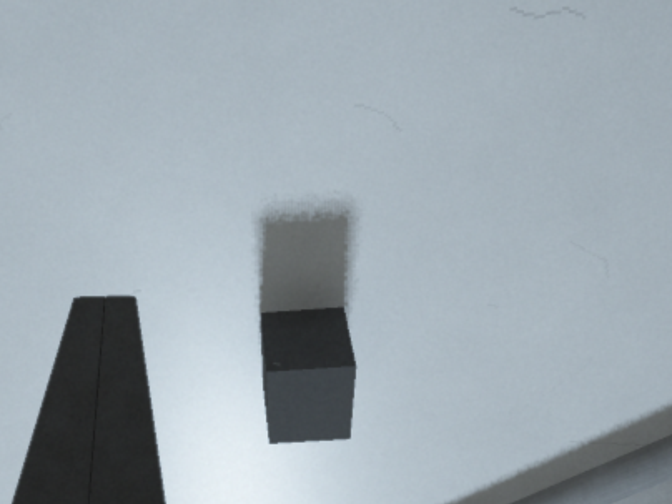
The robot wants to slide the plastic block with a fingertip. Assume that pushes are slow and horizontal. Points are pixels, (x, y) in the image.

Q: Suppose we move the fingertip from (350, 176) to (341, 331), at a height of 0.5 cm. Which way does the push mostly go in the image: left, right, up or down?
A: down

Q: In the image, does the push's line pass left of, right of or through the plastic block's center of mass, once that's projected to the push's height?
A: Right of it

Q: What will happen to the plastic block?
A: It slides, and turns clockwise by about 15° (seen from above).
